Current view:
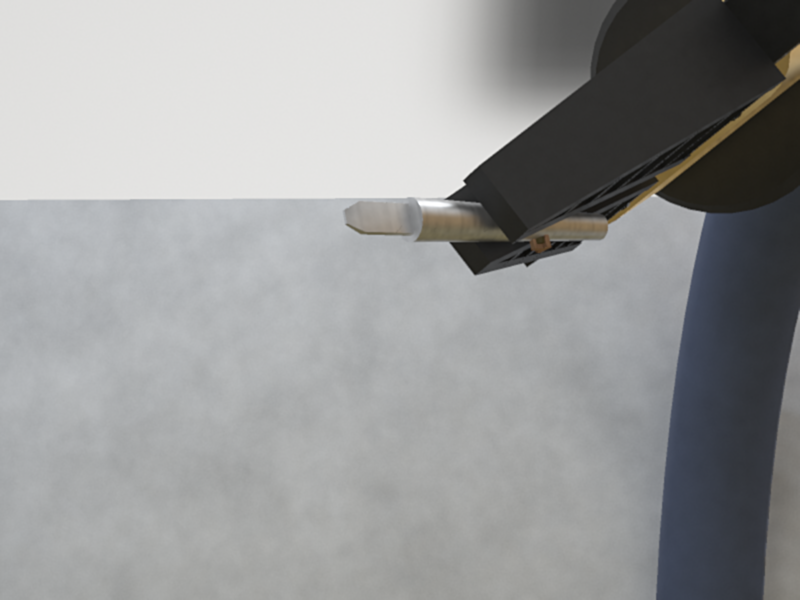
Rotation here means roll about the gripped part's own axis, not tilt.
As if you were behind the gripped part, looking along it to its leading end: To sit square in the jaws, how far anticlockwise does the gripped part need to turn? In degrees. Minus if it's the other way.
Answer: -11.7
